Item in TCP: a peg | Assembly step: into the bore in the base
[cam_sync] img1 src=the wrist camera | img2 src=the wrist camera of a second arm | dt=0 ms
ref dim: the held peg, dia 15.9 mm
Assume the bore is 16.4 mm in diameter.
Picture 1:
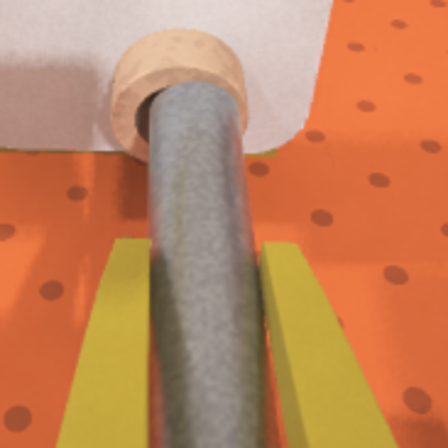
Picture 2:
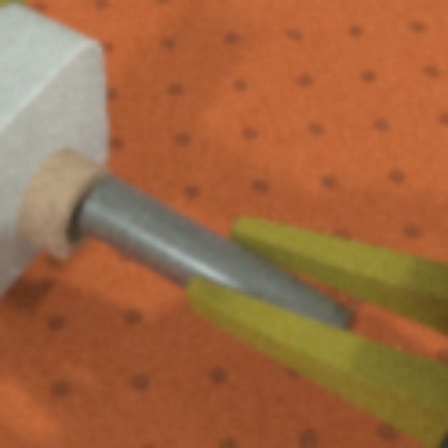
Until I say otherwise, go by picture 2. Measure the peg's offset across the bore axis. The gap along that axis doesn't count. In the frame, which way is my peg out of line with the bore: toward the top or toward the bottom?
top

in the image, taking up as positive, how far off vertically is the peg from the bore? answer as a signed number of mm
+3.8 mm

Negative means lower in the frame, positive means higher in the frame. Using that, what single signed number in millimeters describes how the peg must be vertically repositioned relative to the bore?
-3.8 mm

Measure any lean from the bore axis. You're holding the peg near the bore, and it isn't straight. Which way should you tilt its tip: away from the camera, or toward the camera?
away

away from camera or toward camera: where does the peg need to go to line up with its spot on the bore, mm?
away from camera, 1.8 mm

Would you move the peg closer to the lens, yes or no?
No
